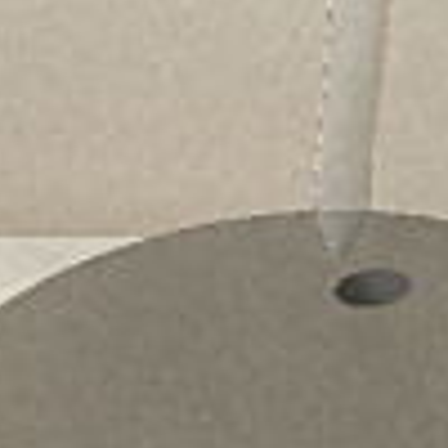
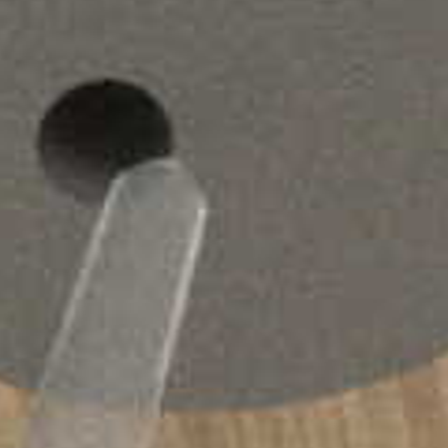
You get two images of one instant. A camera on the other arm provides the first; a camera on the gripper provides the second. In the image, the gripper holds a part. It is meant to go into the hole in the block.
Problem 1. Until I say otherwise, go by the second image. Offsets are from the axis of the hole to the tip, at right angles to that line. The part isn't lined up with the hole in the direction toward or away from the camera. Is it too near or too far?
Too far

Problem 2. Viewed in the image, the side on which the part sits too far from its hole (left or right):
Right

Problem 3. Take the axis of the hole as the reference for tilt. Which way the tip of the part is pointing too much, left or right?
It points too much to the right.

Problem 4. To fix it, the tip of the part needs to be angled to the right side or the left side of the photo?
It needs to be angled to the left side.

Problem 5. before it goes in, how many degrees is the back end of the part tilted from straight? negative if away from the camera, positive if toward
-3°
